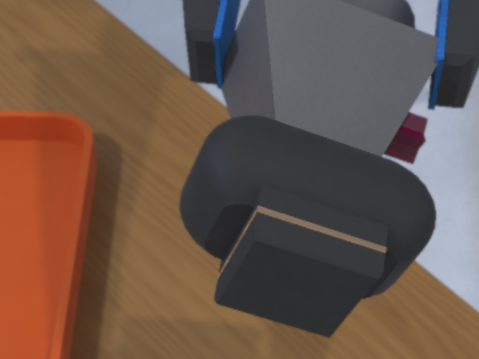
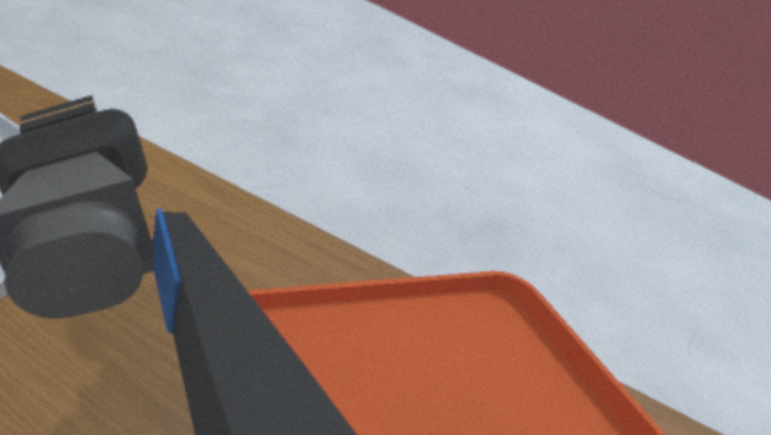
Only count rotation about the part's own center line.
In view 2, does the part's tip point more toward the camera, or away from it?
Away
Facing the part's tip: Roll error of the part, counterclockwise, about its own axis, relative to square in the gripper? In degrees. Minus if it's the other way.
-19.5
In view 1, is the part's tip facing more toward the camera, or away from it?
Toward
